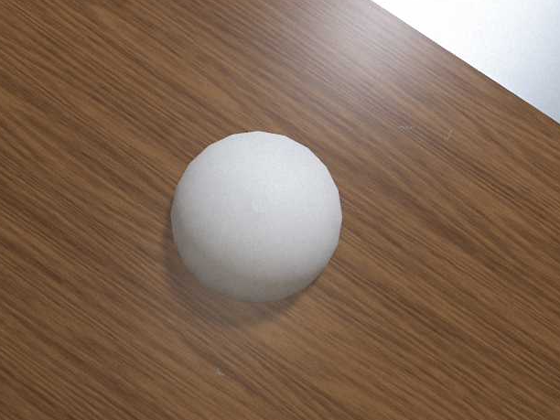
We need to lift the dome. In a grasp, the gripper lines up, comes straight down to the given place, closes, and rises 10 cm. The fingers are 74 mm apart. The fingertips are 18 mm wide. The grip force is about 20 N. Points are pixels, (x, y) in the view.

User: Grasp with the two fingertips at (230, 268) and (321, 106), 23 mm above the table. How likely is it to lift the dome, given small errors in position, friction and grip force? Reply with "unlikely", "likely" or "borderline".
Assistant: unlikely
